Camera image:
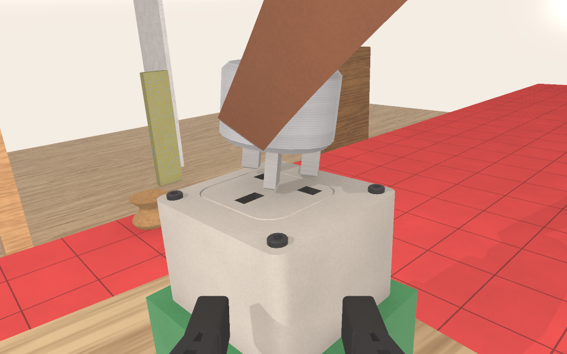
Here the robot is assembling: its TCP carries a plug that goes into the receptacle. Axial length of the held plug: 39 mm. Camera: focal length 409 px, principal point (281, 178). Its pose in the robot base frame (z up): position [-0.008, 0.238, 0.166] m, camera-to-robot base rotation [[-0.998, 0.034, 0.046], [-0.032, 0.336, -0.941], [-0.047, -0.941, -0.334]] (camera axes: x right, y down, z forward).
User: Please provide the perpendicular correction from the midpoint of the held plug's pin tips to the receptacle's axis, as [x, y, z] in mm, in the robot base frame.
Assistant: [2.9, 6.2, 0.0]
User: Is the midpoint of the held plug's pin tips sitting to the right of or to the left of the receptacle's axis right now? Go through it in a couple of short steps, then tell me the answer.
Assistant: Lower end at (275, 178), receptacle at (266, 191)
Gap along the axis ≈ 2.2 mm
Pushed straight in, it lands at (275, 184)
Its miss has a component of 9.7 px to the right
Scale that way ≈ 2.9 px/mm
Offset = 9.7 / 2.9 = 3.3 mm
So: right
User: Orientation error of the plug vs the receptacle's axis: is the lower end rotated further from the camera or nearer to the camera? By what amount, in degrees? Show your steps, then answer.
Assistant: If it were straight, the plug would be seen about 70° from end-on
It's seen about 71° from end-on
Its top leans 71 - 70 = 1° further from the camera, so its lower end points nearer to the camera
So: nearer, 1°
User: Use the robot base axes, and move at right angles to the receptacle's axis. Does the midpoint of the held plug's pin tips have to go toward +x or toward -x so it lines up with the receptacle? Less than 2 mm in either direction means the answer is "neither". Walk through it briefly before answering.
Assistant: Move to the right ≈ -3.3 mm, along [-1.00, -0.08, 0.00]
Move further from the camera ≈ -5.9 mm, along [0.08, -1.00, 0.00]
x: -3.3 × -1.0 + -5.9 × 0.08 = 2.8 mm
So: +x
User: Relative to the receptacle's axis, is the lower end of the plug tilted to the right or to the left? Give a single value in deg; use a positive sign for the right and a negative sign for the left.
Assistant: -7
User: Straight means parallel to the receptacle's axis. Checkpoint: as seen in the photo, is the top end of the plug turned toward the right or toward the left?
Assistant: right
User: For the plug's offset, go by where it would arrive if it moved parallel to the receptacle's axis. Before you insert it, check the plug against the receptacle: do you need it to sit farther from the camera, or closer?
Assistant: Closer
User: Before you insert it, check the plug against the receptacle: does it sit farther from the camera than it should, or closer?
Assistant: Farther
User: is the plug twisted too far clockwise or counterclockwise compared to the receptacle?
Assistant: counterclockwise
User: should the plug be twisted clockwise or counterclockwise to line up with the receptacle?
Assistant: clockwise
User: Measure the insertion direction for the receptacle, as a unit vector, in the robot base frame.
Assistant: [0.00, 0.00, -1.00]
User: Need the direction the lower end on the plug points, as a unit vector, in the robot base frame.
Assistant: [0.13, 0.01, -0.99]
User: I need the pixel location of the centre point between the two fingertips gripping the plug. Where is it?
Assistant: (262, 115)
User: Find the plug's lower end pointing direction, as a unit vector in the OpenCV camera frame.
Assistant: [-0.08, 0.94, 0.33]
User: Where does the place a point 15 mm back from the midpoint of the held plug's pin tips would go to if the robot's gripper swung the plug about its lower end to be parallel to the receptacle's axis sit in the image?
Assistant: (273, 137)
